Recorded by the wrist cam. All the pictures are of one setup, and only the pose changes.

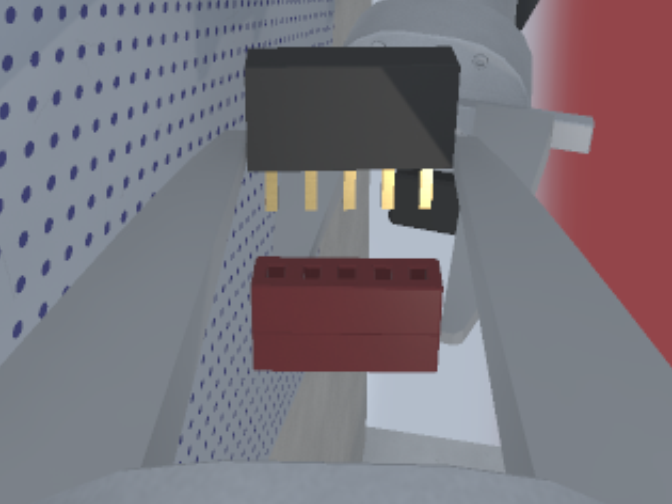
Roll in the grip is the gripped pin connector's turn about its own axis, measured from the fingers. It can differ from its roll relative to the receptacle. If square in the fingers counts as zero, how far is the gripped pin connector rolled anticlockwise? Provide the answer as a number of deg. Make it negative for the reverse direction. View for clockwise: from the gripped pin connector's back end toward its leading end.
+4
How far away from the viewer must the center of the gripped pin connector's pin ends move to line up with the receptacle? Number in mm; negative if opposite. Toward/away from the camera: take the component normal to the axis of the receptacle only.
+4.1
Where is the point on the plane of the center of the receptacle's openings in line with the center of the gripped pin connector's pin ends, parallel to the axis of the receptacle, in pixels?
(347,284)

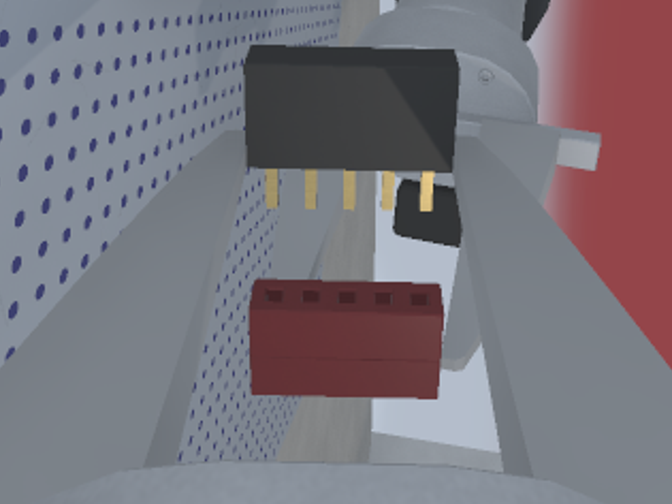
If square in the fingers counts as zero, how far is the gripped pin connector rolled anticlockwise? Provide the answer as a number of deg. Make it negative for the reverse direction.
0
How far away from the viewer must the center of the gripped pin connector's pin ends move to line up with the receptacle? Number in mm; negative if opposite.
0.0
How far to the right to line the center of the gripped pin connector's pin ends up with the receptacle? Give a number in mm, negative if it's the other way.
0.0
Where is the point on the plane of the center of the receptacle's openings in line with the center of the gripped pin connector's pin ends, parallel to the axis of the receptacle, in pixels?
(346,295)
